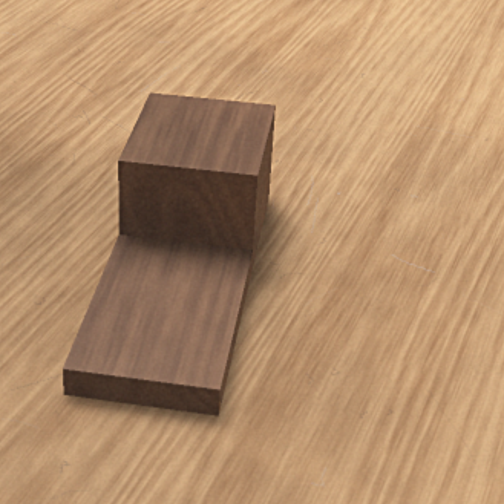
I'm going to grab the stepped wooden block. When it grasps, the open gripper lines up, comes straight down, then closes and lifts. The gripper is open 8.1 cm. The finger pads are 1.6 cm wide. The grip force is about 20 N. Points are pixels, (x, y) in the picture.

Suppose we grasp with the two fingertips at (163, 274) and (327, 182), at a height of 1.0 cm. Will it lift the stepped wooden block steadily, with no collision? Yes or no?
No
